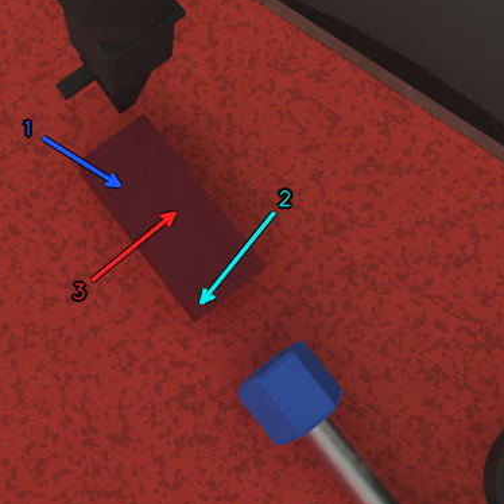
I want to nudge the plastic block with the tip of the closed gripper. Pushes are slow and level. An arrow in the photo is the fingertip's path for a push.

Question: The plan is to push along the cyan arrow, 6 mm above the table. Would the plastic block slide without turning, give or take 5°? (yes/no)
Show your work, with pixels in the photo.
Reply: The push goes from (273, 213) to (202, 301).
In the photo, it goes mostly down.
The center of mass is at (169, 218). Projected to the push's height, it's at (168, 222).
The push's line passes right of the center of mass.
Pushing down, right of the center of mass, turns it clockwise.
Answer: no
